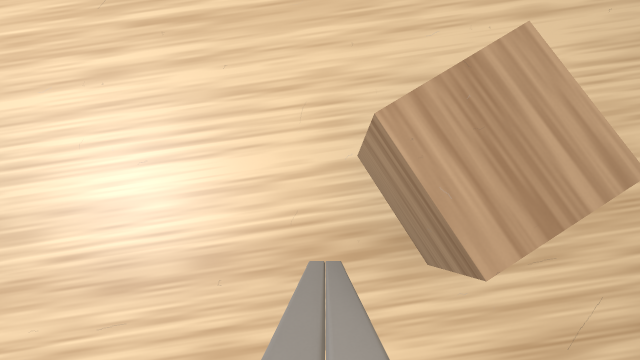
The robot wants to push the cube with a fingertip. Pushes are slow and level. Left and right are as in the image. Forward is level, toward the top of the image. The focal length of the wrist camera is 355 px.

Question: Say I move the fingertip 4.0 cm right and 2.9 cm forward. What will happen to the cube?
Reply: It slides along with almost no turn.

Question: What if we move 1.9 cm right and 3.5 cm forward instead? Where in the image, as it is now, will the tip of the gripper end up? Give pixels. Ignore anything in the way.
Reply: [374, 180]

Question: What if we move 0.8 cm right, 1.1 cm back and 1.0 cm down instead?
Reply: [344, 298]
